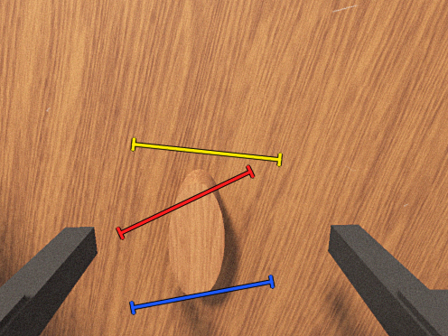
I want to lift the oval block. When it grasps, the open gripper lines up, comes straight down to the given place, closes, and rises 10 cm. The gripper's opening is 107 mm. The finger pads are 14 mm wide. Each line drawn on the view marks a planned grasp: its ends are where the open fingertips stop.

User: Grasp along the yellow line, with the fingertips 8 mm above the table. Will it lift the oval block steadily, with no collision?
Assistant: No
